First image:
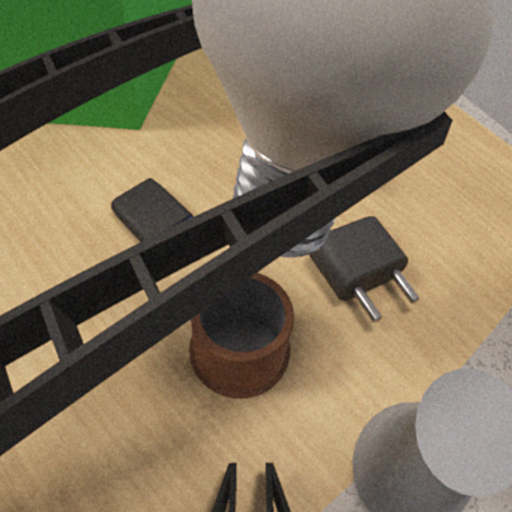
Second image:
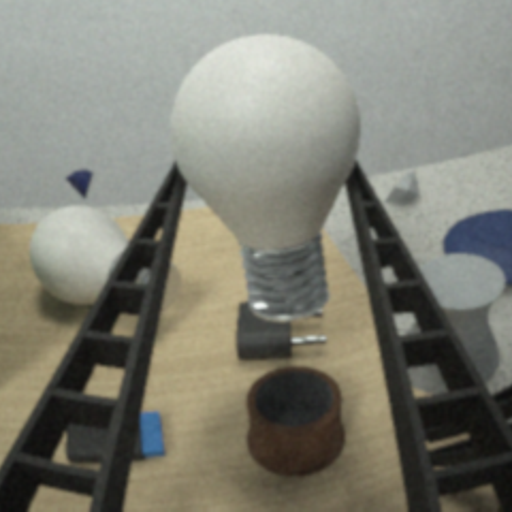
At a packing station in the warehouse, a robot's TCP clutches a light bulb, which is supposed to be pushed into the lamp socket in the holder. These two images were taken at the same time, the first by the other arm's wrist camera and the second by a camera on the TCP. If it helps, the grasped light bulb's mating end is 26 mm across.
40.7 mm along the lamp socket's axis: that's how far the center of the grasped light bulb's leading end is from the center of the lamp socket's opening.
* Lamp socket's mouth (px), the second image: (293,397)

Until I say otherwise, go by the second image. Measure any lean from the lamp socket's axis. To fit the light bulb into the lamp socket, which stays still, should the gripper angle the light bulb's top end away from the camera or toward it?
Angle the top end 9.8 degrees toward the camera.

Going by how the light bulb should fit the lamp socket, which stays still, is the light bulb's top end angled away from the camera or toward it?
The top end is angled 9.8 degrees away from the camera.

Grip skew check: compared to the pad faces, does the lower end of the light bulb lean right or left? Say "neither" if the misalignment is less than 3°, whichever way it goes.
Right
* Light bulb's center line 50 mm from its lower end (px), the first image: (332,39)
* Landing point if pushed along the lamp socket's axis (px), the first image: (266,303)
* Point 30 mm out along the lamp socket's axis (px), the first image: (246,258)
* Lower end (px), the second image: (289,302)

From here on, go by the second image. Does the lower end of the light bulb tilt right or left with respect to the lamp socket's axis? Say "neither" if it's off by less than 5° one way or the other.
neither
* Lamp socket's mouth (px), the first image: (242,313)

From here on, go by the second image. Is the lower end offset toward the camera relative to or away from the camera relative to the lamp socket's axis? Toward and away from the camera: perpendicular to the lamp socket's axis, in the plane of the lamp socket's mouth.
Away

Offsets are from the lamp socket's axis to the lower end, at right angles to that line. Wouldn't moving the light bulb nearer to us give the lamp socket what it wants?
Yes
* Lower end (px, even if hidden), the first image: (279,223)
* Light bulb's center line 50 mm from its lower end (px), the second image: (269,156)
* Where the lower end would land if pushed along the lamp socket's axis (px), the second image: (293,380)
